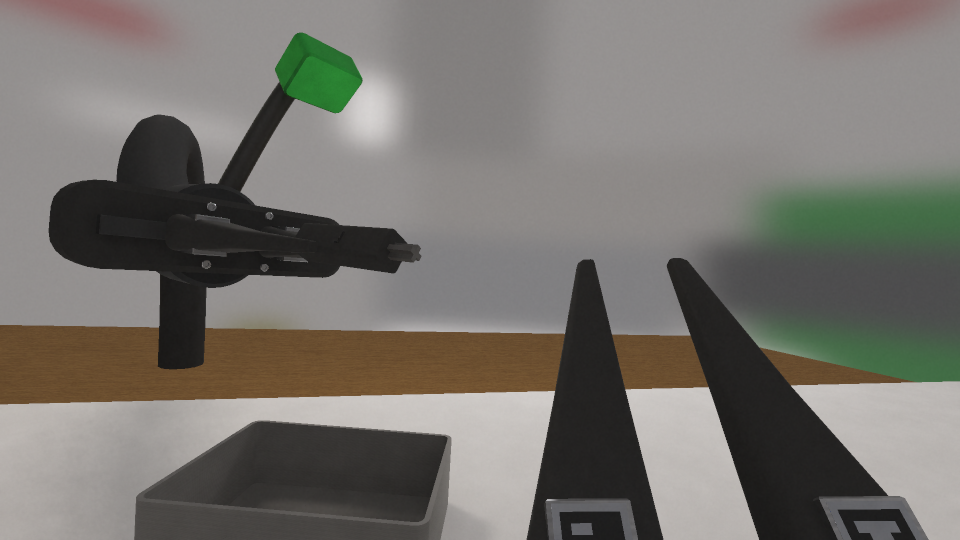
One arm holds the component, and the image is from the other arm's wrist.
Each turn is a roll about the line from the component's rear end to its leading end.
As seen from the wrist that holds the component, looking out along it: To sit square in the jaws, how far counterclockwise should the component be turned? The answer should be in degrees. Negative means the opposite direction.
-30

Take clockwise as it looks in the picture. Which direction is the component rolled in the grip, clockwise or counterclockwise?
clockwise
